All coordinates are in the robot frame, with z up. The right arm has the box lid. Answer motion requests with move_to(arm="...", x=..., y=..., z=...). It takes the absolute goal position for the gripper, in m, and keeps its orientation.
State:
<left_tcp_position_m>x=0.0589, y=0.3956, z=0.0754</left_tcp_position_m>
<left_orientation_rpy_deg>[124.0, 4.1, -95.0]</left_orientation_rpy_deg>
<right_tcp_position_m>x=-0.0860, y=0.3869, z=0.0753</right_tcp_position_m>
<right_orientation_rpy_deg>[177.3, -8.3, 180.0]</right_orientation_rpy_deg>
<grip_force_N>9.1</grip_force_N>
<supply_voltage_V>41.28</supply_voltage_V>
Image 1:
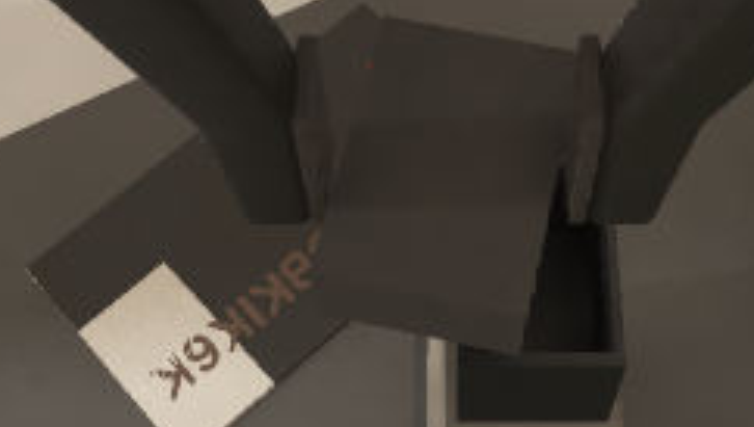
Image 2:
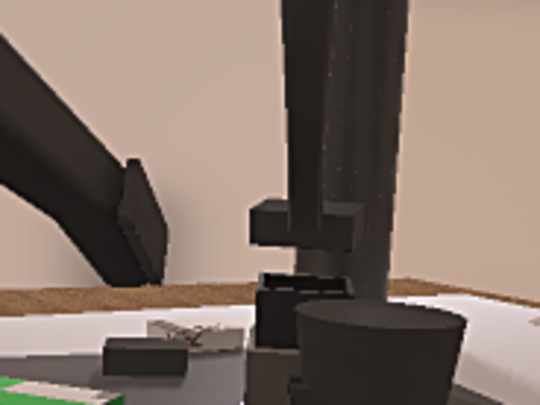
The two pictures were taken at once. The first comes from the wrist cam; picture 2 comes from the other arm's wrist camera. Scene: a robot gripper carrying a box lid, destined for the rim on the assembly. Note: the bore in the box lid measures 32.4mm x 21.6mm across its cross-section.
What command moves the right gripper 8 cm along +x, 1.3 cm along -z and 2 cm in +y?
move_to(arm="right", x=-0.0060, y=0.4069, z=0.0623)
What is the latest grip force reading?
9.1 N
